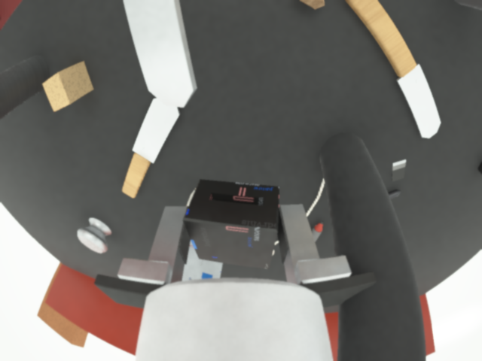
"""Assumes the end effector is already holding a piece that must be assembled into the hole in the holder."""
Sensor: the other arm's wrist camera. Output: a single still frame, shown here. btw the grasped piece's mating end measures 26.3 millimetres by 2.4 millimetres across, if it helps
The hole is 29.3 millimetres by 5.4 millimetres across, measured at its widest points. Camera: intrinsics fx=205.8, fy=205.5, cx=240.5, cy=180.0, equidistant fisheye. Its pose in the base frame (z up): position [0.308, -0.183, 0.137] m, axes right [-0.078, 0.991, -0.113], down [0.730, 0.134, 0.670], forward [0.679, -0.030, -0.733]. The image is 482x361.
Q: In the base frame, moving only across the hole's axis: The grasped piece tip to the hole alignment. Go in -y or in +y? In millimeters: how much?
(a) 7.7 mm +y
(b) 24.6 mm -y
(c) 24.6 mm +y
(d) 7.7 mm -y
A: c
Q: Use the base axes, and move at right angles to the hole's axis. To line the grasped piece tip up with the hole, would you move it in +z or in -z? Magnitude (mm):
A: 3.6 mm +z
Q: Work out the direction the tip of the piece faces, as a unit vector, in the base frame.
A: [0.98, 0.17, -0.09]
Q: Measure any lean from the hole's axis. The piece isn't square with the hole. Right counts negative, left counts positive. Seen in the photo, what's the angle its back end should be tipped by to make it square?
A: -5°
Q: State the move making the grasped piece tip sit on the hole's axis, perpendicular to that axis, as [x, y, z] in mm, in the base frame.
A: [-2.4, 24.6, 3.6]
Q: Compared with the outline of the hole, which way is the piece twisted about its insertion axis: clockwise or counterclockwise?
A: It's twisted clockwise.
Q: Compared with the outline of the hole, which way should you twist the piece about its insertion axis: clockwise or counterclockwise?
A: Twist it counterclockwise.
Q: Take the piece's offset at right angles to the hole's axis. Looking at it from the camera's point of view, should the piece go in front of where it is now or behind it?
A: front
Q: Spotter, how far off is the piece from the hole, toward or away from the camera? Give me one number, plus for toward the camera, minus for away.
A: -11.2 mm
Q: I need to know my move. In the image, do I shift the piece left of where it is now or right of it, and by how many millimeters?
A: Right of it, 22.3 mm
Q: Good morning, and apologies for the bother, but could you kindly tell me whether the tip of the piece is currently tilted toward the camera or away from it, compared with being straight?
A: Away
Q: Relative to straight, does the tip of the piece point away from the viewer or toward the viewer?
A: away
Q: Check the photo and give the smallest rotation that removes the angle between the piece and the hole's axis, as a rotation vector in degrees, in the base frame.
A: [0, -4, -4]
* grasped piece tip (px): [175, 105]
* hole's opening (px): [236, 199]
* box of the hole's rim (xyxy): [208, 192, 264, 205]
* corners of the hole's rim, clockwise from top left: [211, 192], [264, 198], [263, 205], [208, 199]
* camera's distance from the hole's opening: 11.0 cm
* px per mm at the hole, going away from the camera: 1.4
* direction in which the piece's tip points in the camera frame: [0.10, 0.68, 0.72]
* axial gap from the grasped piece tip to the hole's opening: 51.3 mm
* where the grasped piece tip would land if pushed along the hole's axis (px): [194, 191]
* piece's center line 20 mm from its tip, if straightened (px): [167, 60]
